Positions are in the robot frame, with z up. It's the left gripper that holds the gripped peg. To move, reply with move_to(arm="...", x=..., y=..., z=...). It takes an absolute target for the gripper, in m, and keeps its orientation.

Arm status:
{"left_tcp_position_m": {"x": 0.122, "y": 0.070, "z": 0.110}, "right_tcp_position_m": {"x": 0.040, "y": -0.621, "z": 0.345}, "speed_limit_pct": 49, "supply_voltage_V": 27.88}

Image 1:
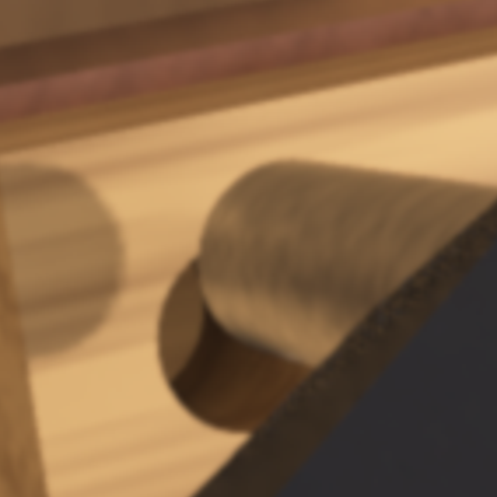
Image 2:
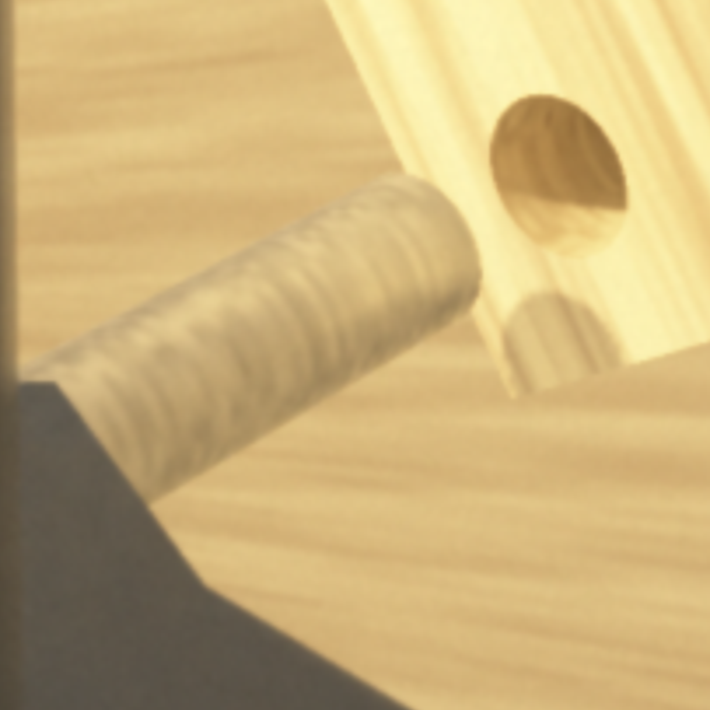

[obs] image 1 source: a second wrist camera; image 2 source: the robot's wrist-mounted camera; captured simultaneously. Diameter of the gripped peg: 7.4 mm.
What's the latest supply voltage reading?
27.88 V
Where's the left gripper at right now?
{"x": 0.122, "y": 0.070, "z": 0.110}
